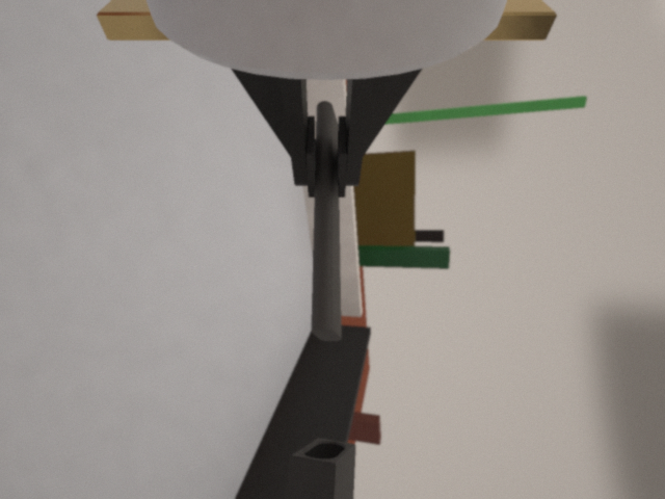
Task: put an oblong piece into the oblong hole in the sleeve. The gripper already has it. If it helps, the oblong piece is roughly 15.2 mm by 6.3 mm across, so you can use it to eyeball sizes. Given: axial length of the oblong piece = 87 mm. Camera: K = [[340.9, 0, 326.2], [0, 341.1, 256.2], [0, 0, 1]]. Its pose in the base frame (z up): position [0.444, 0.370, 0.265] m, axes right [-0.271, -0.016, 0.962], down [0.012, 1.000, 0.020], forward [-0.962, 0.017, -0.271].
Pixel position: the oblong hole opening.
(325, 449)
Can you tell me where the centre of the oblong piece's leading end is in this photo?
(326, 335)
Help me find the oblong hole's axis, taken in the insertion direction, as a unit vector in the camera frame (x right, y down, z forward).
[-0.07, 0.96, -0.27]
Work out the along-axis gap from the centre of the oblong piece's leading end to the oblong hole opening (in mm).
29 mm
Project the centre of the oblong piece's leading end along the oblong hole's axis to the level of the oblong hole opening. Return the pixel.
(318, 448)
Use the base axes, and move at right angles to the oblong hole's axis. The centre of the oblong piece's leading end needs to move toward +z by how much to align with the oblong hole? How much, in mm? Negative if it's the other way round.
2
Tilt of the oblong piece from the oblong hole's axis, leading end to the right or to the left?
Right
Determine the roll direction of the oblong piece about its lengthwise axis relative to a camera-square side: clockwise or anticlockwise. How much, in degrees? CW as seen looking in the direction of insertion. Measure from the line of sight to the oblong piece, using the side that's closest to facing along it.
Clockwise, 15°
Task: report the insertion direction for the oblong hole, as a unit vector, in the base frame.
[0.29, 0.96, 0.02]
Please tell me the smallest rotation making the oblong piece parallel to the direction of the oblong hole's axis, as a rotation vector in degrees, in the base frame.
[-6, 2, 10]
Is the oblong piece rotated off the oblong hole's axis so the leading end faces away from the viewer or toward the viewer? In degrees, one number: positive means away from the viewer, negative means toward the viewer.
-11
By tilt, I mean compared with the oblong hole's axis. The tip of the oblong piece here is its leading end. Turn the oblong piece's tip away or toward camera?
away
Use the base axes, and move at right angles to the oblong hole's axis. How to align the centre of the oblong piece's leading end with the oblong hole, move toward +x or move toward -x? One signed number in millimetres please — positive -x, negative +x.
0
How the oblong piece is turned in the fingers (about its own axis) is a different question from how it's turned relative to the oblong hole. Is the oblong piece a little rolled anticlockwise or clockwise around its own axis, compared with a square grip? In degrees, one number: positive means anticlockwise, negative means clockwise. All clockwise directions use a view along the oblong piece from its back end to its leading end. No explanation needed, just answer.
-15
